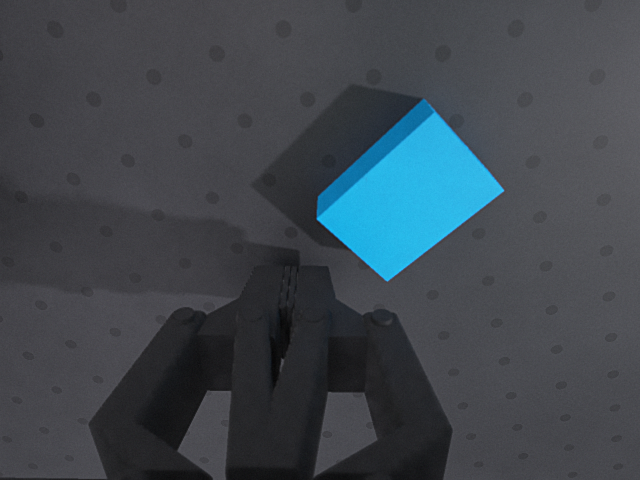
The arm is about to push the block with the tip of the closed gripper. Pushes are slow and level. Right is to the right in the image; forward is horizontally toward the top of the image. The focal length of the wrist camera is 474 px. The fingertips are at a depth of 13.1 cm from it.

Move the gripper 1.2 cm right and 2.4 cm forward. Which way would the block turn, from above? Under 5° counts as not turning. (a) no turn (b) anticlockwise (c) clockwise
c

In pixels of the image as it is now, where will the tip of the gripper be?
(339, 212)

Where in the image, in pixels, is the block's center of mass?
(404, 193)
